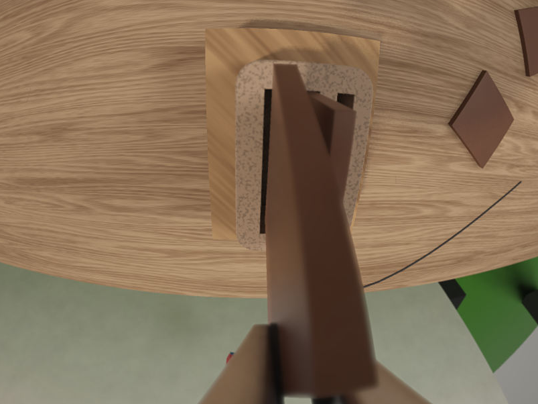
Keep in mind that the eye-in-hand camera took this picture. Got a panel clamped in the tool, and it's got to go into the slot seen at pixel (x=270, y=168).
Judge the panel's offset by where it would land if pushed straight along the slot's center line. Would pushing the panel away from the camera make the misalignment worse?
No
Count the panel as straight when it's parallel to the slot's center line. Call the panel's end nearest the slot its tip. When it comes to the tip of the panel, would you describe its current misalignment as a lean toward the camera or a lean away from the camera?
Toward
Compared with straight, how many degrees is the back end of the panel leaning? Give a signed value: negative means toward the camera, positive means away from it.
+20°
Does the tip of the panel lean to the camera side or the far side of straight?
It leans to the camera side, by 20°.
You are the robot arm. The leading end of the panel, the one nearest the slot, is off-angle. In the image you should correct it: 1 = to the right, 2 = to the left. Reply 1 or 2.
2
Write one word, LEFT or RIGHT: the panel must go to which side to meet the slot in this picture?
LEFT
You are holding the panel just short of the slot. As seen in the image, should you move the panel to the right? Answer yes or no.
No
